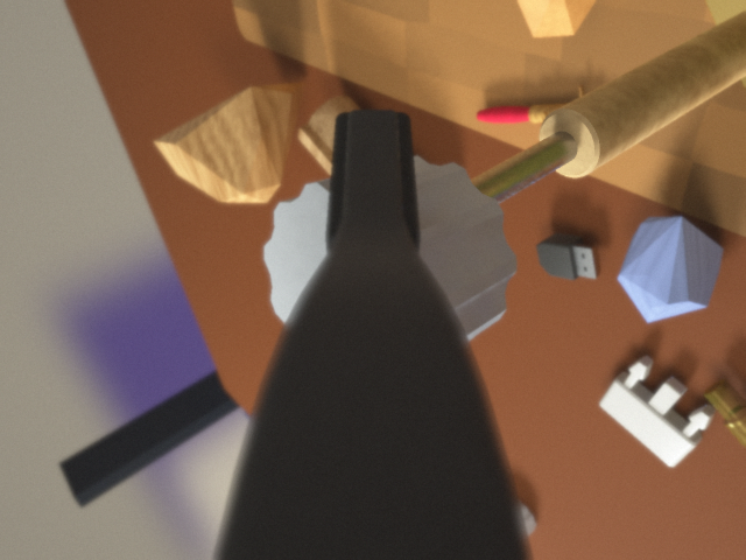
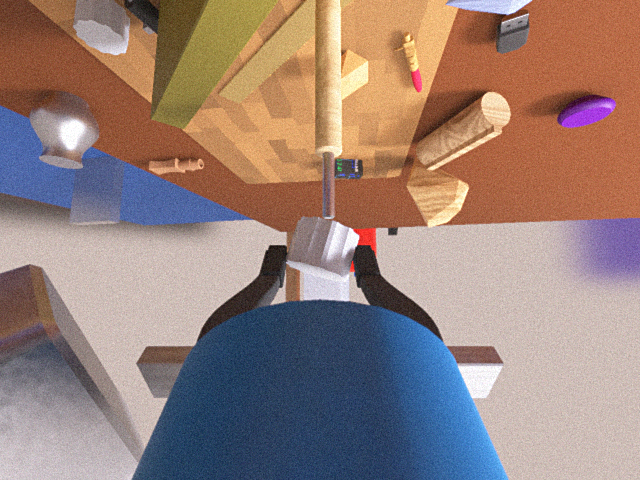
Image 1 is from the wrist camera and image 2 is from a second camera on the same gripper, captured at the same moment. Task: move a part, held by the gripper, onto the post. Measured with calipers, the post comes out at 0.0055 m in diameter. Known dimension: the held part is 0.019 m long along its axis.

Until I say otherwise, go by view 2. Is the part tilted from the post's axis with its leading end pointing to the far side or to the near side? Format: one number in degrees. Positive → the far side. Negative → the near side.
+7.6
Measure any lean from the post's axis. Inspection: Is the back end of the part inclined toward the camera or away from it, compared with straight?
The back end is inclined 7.6° toward the camera.
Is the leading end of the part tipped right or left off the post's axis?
right
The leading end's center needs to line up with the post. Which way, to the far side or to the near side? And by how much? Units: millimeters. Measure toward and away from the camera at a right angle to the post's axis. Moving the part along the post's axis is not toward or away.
4.7 mm to the far side
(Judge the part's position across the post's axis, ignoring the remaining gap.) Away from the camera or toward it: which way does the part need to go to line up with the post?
away
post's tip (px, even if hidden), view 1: (438, 218)
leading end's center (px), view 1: (430, 252)
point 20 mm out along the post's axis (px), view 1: (331, 279)
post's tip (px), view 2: (328, 217)
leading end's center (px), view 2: (328, 229)
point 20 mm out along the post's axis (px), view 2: (328, 262)
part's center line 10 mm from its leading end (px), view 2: (321, 251)
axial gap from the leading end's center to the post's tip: 6.2 mm
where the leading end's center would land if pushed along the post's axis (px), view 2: (328, 215)
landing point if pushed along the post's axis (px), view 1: (461, 233)
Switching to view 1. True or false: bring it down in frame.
False
